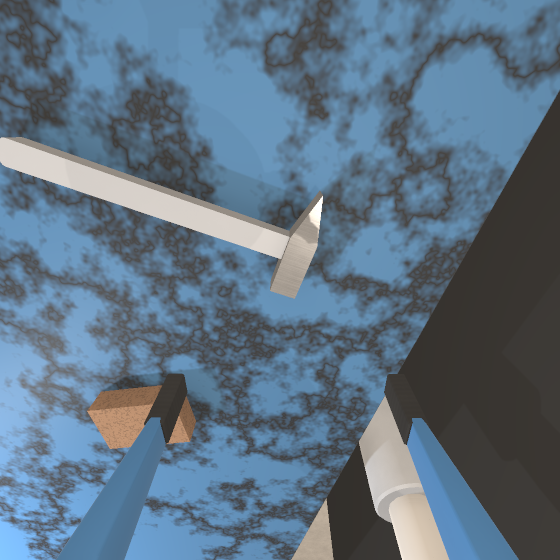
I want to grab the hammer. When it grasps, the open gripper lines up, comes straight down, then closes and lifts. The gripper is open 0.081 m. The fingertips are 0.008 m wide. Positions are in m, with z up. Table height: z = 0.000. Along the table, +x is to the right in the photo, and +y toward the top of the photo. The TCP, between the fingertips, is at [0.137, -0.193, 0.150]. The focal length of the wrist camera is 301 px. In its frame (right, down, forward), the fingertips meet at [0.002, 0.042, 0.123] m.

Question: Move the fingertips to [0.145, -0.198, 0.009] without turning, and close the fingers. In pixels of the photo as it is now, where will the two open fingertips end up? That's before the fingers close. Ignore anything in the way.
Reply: [245, 261] and [342, 261]

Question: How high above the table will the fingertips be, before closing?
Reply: 0.009 m

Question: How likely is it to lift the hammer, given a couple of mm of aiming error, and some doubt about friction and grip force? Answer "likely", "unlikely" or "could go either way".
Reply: likely

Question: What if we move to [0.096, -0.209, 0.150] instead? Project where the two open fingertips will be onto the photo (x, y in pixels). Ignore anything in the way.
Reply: [96, 410] and [282, 410]

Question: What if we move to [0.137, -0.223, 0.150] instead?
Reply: [195, 432] and [375, 433]

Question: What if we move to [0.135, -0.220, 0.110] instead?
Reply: [209, 366] and [352, 366]

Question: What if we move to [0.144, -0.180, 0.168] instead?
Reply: [186, 395] and [428, 395]

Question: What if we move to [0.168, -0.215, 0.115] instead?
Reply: [266, 366] and [416, 366]

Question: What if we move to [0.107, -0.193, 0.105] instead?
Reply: [154, 321] and [303, 320]

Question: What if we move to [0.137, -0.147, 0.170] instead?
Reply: [144, 314] and [431, 313]
